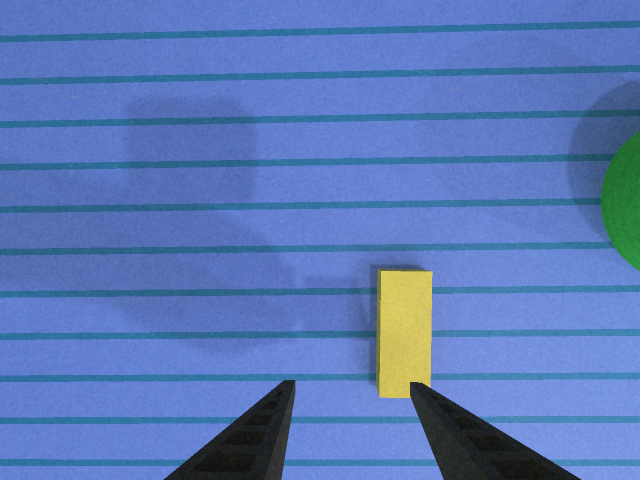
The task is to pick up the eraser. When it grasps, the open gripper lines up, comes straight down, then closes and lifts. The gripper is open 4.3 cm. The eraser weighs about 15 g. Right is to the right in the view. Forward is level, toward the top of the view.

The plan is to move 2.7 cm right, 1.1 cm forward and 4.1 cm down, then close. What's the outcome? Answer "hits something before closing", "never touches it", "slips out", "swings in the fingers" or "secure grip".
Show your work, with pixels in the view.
Open fingertips: (358, 330) and (447, 332)
Their height above the table: 0.8 cm
Way in: clear.
The fingers overlap it by 0.5 cm from their tips.
Width at the pads: 2.3 cm
Once gripped, the pads press on it head-on.
Weight: about 15 g
Center of mass: (402, 331), 0.1 cm horizontally from the middle of where it's gripped
The pads can hold that.
Answer: secure grip

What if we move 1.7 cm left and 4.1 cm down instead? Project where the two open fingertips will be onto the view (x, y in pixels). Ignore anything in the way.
(267, 352) and (355, 353)

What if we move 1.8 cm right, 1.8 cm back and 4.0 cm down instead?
(339, 390) and (428, 392)

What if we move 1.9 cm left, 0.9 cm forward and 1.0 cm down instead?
(249, 355) and (356, 356)

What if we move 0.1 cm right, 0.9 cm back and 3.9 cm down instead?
(304, 372) and (393, 374)

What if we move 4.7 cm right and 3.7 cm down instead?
(400, 356) and (492, 357)

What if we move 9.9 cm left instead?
(36, 384) and (147, 386)
